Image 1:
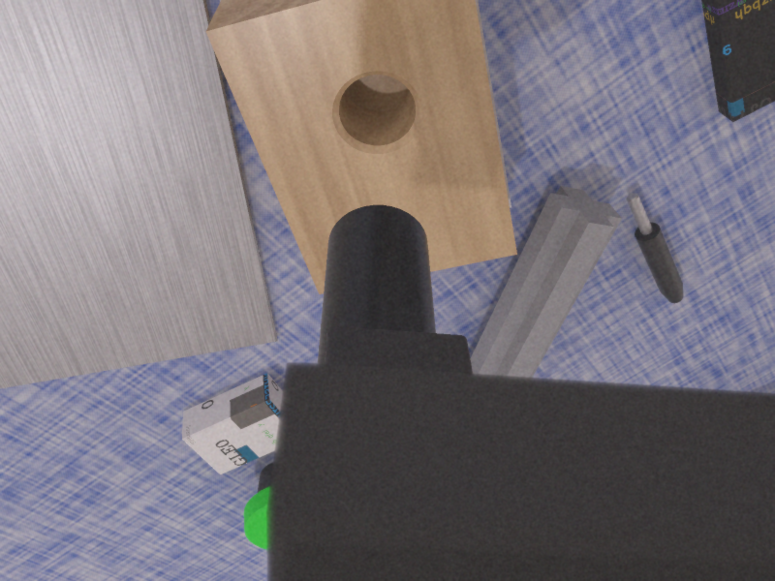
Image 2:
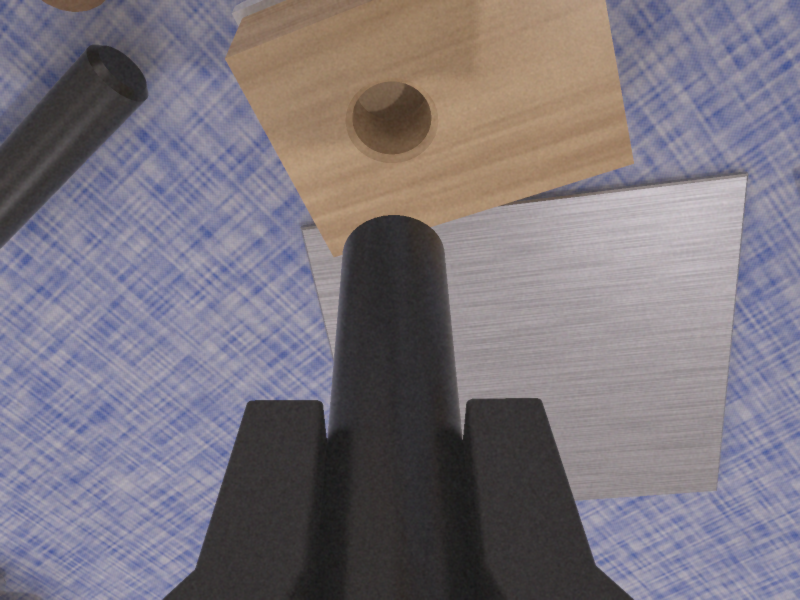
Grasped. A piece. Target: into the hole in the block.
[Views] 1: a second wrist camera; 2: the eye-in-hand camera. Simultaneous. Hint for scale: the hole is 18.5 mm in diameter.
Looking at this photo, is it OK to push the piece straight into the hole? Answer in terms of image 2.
Yes. It's lined up and straight, so slide it straight in.
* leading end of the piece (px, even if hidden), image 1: (378, 239)
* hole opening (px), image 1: (377, 114)
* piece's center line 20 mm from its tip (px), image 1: (378, 313)
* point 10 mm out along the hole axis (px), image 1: (377, 134)
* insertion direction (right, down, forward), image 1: [-0.01, -0.66, 0.75]
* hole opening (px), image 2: (391, 122)
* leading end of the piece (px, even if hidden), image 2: (393, 250)
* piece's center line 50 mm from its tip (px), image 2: (395, 490)
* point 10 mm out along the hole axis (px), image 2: (392, 143)
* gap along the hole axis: 49 mm
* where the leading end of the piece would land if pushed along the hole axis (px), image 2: (391, 122)
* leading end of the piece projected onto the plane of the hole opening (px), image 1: (377, 114)

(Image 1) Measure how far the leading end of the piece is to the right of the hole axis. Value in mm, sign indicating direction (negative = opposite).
0
